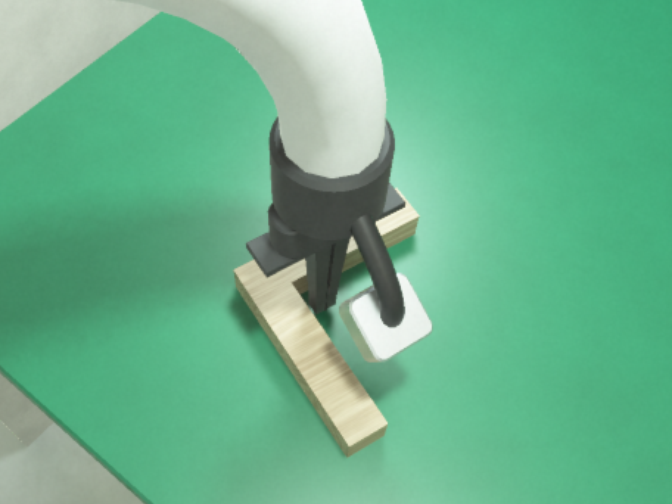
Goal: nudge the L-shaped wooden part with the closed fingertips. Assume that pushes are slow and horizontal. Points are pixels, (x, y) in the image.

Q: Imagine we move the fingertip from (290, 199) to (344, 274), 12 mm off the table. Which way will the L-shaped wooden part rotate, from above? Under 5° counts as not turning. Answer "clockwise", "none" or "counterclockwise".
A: clockwise
